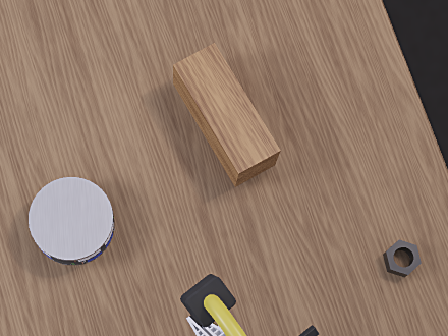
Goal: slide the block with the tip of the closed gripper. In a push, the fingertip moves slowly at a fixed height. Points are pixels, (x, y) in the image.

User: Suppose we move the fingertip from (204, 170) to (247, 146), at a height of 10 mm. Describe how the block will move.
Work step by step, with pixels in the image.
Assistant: In the image, it goes mostly right.
The center of mass is at (224, 115). Projected to the push's height, it's at (224, 121).
The push's line passes below the center of mass.
Pushing right, below the center of mass, turns it counterclockwise.
Answer: It slides, and turns counterclockwise by about 30° (seen from above).
